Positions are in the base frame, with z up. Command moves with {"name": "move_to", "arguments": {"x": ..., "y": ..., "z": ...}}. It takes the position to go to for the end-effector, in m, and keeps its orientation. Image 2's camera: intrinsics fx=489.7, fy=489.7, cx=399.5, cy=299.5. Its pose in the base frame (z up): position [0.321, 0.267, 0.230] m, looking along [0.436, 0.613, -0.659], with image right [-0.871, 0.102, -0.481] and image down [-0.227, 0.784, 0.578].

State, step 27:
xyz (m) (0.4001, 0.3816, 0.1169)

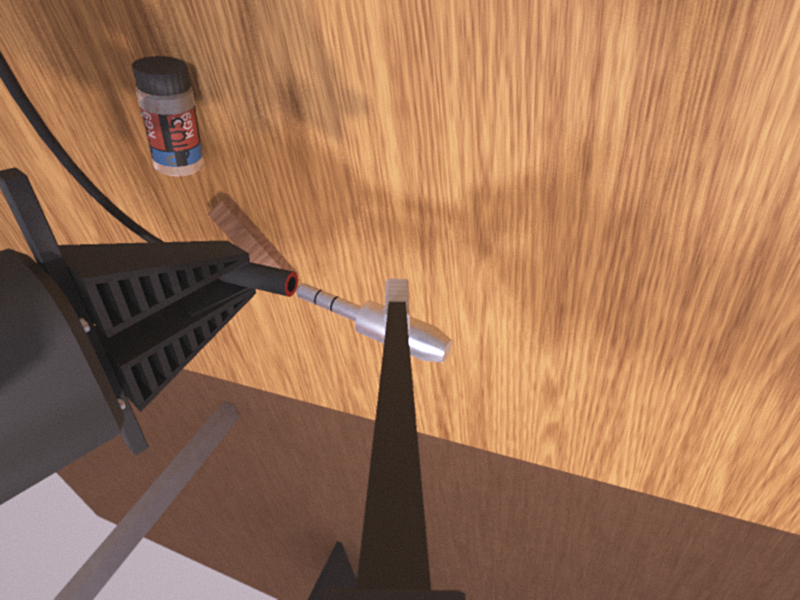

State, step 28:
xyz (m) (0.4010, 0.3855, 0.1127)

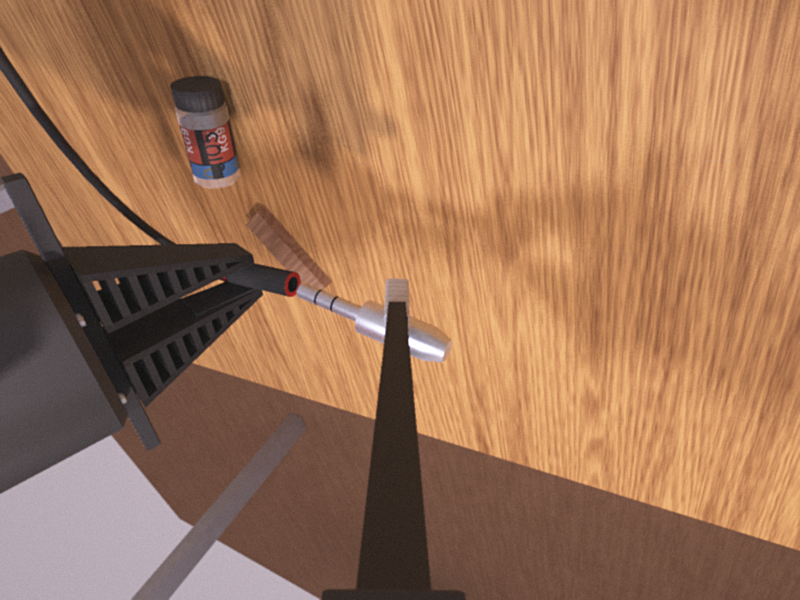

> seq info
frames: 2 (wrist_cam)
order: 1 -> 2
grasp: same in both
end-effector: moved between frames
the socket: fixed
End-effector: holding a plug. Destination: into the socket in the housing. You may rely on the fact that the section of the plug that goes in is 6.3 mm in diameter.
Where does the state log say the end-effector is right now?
(0.4010, 0.3855, 0.1127)
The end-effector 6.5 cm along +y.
{"name": "move_to", "arguments": {"x": 0.4010, "y": 0.4505, "z": 0.1127}}
